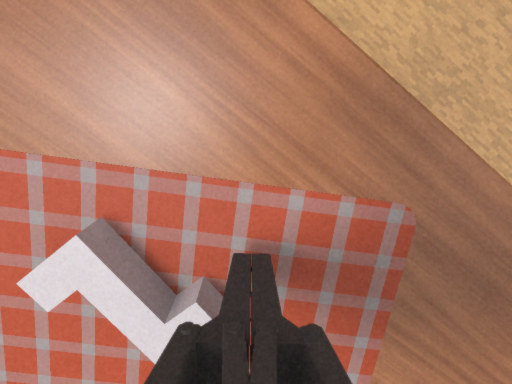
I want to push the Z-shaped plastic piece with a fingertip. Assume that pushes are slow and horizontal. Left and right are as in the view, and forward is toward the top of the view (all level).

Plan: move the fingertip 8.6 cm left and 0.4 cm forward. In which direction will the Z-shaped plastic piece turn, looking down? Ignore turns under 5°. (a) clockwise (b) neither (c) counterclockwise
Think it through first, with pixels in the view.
The push goes from (251, 274) to (83, 267).
In the view, it goes mostly left.
The center of mass is at (131, 292). Projected to the push's height, it's at (127, 298).
The push's line passes above the center of mass.
Pushing left, above the center of mass, turns it counterclockwise.
Answer: c

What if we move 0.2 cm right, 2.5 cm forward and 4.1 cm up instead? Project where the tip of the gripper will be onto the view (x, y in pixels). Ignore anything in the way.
(256, 270)
